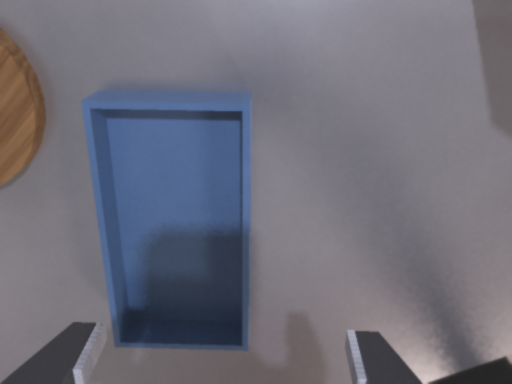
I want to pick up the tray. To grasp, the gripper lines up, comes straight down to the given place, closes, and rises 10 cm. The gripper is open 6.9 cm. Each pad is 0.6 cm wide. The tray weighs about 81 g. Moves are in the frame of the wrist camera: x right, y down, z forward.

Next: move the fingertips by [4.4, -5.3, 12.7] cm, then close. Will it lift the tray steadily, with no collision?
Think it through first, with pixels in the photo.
Open fingertips: [257, 168] and [381, 171]
Their height above the table: 2.3 cm
Way in: a finger hits the tray at [249, 165].
Answer: No
